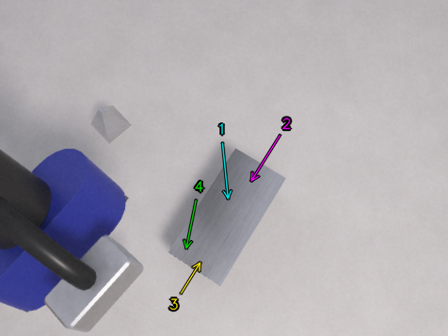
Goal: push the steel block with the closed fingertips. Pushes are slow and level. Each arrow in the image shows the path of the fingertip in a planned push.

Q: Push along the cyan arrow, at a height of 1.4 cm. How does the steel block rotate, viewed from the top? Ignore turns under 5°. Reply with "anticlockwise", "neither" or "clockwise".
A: clockwise
